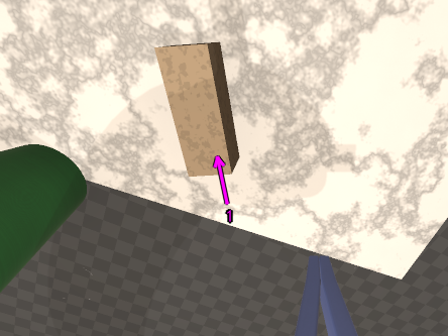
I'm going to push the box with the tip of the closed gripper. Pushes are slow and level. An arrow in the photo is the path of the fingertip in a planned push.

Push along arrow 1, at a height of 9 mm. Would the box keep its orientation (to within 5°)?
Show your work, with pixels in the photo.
The push goes from [227, 203] to [217, 157].
In the photo, it goes mostly up.
The center of mass is at [203, 111].
The push's line passes through the center of mass.
Pushing up, through the center of mass, slides it with almost no turn.
Answer: Yes.
